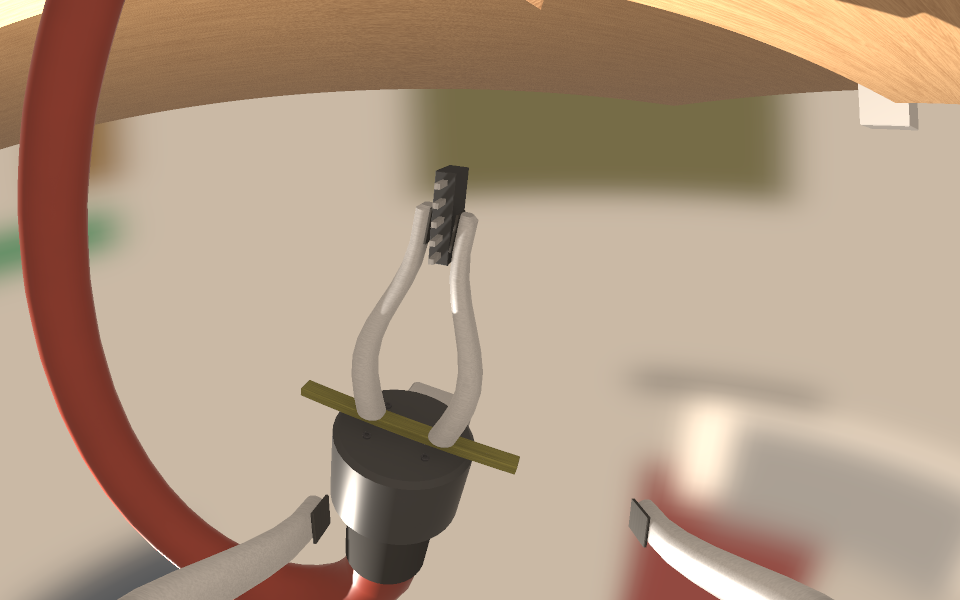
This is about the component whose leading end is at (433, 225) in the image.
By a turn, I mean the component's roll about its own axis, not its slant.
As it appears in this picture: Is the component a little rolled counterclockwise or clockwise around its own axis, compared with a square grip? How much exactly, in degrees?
Counterclockwise, 7°
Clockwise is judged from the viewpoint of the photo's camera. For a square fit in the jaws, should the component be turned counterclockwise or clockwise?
Clockwise
